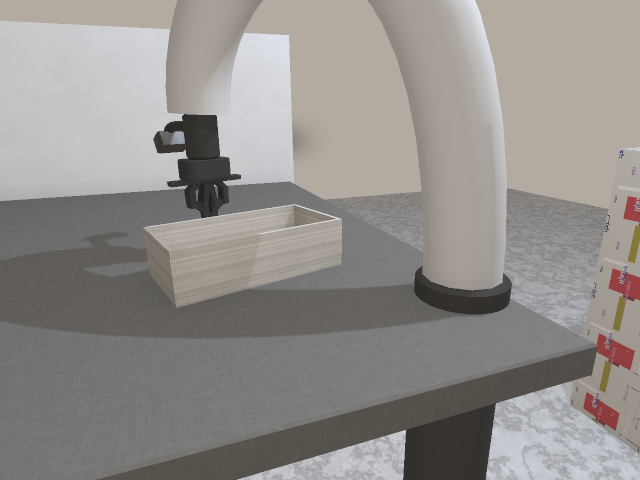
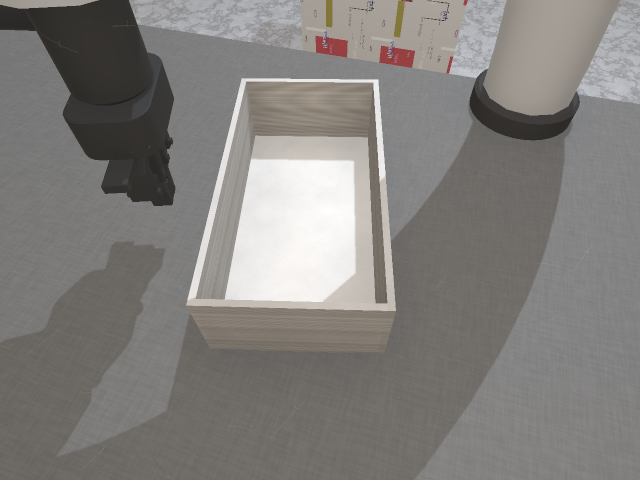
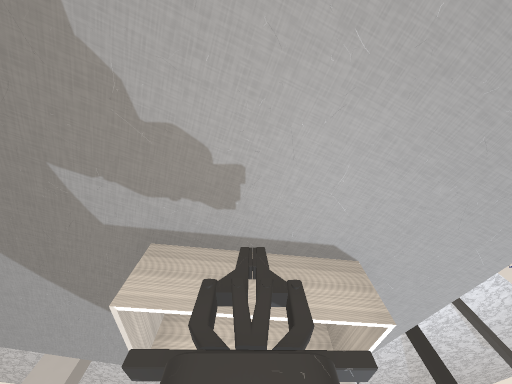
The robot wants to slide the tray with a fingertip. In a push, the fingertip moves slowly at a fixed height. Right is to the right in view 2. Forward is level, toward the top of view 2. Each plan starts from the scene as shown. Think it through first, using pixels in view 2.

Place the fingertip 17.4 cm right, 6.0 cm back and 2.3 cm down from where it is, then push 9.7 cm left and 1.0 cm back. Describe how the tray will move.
Center of mass: (304, 206)
Path: (434, 291) to (278, 306)
Looking along the push, its line passes 7.4 cm left of the center of mass.
Pushing on the left turns it clockwise.
Answer: It slides, and turns clockwise by about 35° (seen from above).

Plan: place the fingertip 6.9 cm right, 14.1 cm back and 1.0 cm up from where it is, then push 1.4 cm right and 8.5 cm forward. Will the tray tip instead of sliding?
Center of mass: (304, 206)
Path: (244, 414) to (284, 257)
The push is 4.8 cm up, and the edge of the base is 9.9 cm past the center of mass.
Tipping takes table friction over about 2.1, and most tables have less.
Answer: No.

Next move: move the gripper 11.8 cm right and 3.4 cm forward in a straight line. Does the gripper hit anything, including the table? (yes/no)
Path of the gripper's tip: (164, 196) to (341, 159)
Height above the table: 3.8 cm to 3.8 cm
After 3.3 cm, a finger hits the tray at (217, 180).
Answer: yes
